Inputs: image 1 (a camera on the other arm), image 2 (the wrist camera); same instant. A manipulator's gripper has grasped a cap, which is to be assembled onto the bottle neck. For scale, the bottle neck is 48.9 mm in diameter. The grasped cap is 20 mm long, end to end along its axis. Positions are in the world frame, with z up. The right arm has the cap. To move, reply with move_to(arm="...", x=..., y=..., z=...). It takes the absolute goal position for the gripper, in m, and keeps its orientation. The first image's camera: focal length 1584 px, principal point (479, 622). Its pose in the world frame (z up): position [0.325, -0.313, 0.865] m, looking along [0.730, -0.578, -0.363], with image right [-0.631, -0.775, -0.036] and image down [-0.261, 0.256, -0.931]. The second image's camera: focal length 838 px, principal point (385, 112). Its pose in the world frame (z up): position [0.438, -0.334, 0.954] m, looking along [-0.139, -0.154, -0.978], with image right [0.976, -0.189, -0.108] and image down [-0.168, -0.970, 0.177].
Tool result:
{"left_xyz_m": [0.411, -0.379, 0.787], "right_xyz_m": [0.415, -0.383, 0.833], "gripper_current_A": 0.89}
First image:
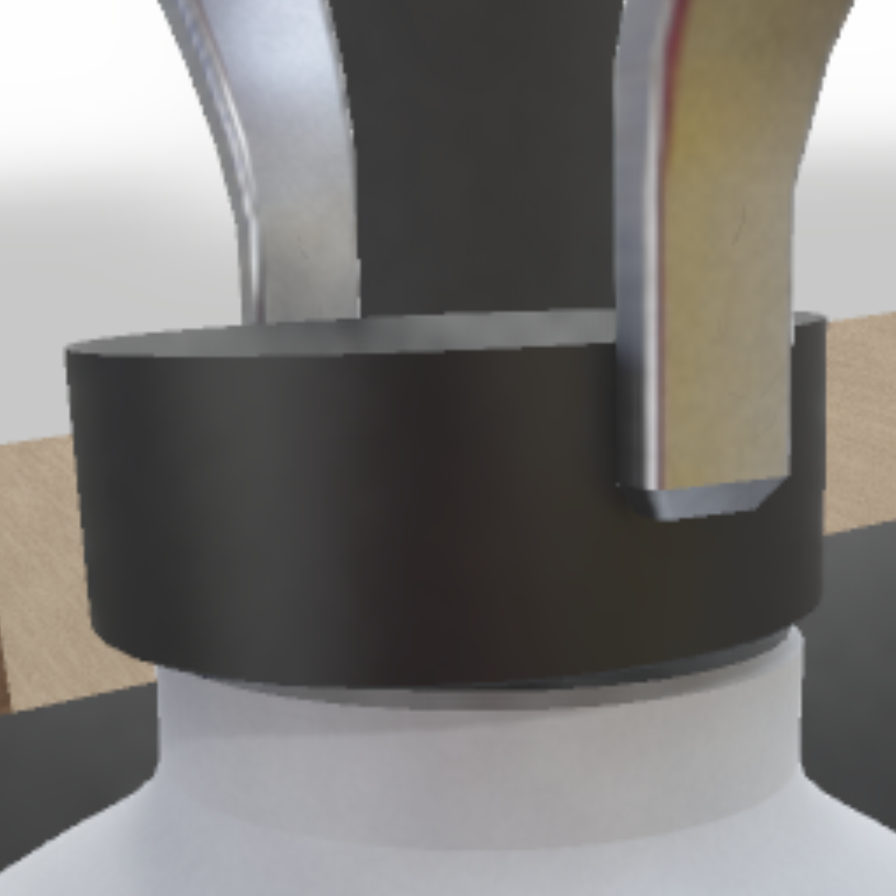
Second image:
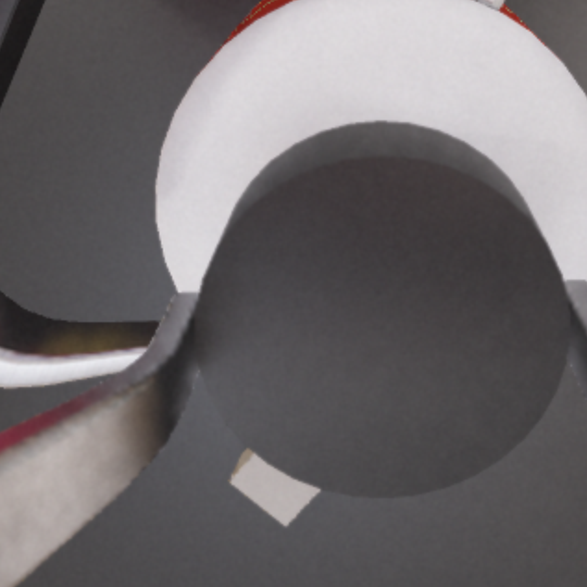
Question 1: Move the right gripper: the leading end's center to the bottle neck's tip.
move_to(arm="right", x=0.416, y=-0.385, z=0.830)
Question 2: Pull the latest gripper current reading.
0.89 A
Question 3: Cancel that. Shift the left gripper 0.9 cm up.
move_to(arm="left", x=0.411, y=-0.379, z=0.796)
